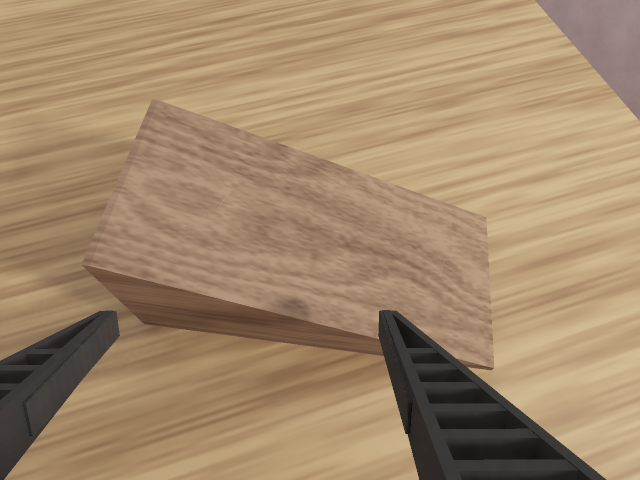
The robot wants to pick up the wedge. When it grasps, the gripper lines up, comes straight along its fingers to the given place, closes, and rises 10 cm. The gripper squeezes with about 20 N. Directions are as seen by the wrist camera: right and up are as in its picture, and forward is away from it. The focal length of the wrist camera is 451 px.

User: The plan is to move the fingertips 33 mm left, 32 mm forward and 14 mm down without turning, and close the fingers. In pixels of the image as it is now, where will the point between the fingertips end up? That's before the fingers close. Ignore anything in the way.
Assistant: (159, 348)

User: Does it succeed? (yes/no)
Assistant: no

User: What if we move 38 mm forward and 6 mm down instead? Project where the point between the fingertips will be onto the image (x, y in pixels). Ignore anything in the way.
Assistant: (267, 319)

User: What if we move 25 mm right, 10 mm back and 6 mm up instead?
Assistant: (355, 305)

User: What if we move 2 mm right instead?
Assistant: (257, 323)
